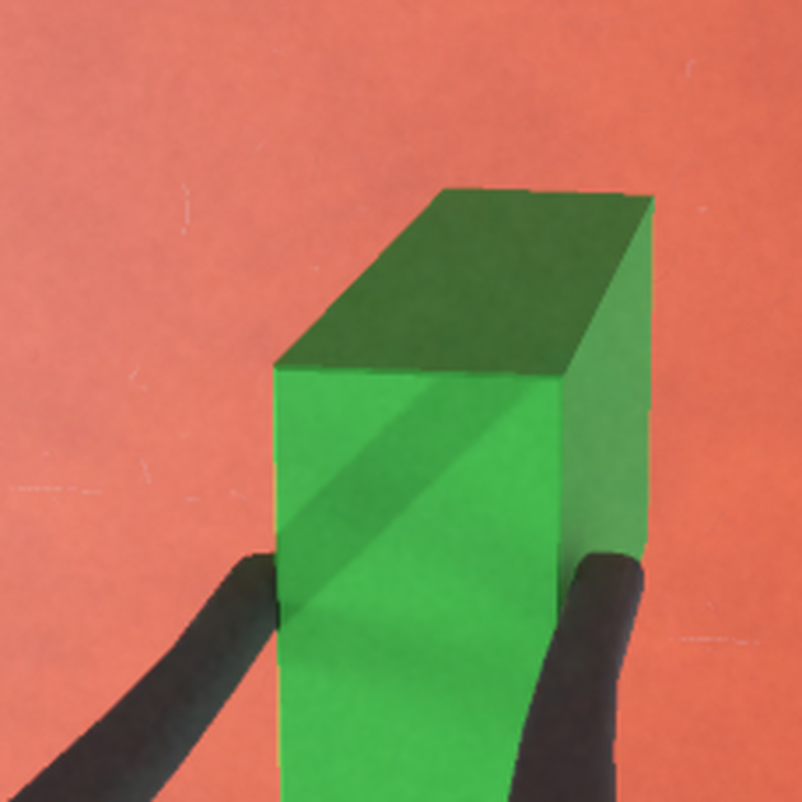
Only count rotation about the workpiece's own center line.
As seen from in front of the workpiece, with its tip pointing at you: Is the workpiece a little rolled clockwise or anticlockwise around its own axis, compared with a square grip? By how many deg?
Anticlockwise, 2 degrees

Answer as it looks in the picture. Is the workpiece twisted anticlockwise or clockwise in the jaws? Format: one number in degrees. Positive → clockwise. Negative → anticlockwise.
+2

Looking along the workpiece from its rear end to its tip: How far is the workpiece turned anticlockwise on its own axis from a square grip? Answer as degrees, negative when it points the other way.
-2

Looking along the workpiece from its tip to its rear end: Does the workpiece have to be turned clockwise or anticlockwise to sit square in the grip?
Clockwise
